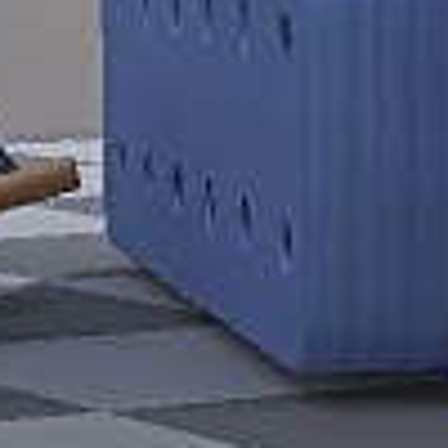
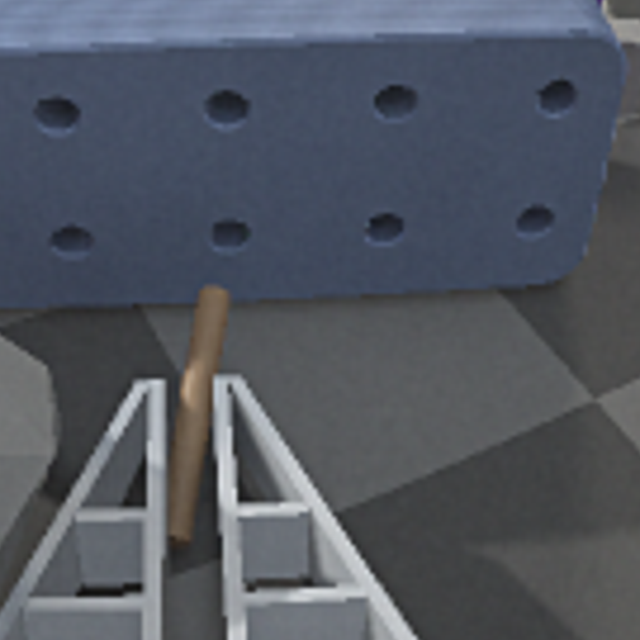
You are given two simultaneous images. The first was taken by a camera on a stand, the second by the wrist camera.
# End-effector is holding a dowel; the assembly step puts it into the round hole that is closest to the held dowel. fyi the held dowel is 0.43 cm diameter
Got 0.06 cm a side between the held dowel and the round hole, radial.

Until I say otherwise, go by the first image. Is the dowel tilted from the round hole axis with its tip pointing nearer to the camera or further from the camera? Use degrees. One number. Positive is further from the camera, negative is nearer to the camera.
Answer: -13

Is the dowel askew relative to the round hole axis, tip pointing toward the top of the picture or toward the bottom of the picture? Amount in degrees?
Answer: up, 15 deg

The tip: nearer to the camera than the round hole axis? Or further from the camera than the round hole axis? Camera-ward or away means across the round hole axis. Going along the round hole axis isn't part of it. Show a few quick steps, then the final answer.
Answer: The first image: tip at (76, 171), round hole at (209, 205)
The second image: tip at (214, 294), round hole at (229, 237)
Let g be the gap along the axis, d the offset away from the first image's camera, and s the offset downward in the first image
s ≈ -4.4 mm
In the first image it looks 15.9 mm out along the axis: 0.98 g + 0.18 d = 15.9
In the second image it looks -2.4 mm across the axis (right is positive): -1.0 d + 0.06 s = -2.4
Solving: g = 15.8 mm, d = 2.1 mm
Answer: further
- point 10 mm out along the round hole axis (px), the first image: (127, 207)
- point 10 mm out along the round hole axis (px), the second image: (232, 286)
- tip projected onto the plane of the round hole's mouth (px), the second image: (210, 216)
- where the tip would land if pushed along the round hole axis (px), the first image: (205, 169)

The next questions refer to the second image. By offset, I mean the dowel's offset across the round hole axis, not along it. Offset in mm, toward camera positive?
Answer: 4.2 mm

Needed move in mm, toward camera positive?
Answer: -4.2 mm
